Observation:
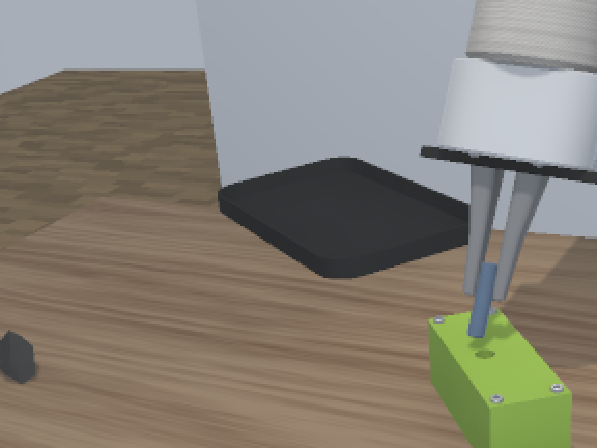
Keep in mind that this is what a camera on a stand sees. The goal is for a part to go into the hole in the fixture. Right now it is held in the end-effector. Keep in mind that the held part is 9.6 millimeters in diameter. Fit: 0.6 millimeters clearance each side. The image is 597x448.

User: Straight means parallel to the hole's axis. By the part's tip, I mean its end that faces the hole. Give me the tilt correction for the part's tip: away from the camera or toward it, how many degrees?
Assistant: Away from the camera, 16°
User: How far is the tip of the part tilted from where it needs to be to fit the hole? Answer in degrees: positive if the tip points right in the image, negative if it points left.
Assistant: -13°
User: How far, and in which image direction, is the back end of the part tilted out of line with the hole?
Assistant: 13° to the right
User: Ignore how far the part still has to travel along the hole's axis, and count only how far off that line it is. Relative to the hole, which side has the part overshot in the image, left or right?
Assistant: Left
